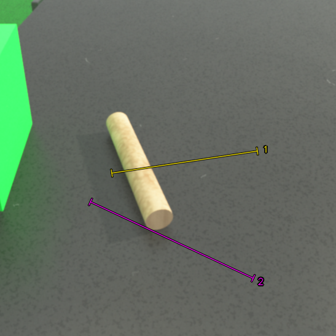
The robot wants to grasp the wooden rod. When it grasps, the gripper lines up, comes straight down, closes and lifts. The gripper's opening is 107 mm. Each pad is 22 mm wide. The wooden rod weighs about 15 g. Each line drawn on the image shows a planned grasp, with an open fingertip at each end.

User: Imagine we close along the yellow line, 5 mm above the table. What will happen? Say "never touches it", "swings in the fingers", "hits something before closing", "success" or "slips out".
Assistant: success
